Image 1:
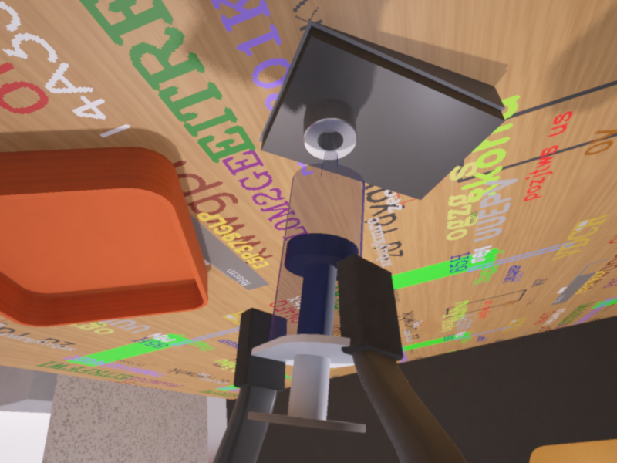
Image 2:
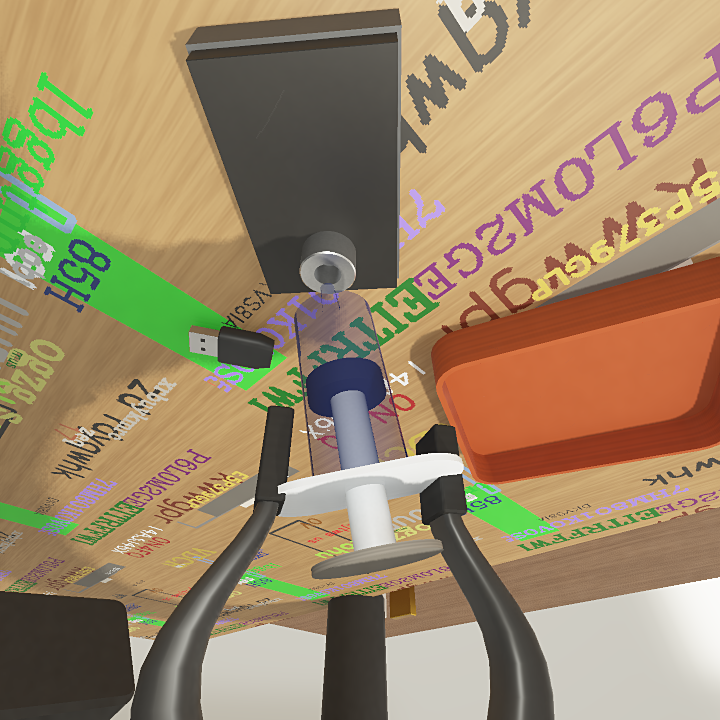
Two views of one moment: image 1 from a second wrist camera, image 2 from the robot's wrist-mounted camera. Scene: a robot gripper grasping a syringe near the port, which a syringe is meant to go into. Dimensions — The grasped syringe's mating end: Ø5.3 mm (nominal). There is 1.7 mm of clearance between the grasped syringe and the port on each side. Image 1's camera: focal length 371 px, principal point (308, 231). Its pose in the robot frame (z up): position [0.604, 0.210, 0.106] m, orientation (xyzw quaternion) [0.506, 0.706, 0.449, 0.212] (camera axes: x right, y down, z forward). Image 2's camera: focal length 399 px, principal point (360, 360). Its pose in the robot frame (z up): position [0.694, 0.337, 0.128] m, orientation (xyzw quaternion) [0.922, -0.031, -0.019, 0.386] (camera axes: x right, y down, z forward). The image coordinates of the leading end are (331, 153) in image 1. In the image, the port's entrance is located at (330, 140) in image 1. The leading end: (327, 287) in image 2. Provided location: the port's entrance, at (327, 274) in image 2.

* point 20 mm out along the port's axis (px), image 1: (332, 186)
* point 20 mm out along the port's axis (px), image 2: (324, 322)

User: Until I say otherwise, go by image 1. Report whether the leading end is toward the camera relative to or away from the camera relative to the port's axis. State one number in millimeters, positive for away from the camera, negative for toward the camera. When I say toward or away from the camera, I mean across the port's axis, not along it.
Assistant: +0.2
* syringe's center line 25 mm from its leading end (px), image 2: (339, 352)
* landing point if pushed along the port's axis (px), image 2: (328, 274)

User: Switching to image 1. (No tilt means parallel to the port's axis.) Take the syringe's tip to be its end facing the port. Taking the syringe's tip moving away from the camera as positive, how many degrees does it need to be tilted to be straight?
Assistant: 8°
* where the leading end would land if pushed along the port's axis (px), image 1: (330, 141)
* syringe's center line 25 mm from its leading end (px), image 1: (324, 222)
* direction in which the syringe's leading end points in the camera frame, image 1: [0.10, -0.89, 0.44]

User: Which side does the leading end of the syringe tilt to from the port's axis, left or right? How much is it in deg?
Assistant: 7° right

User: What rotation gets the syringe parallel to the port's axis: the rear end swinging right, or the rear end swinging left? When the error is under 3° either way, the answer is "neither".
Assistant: right
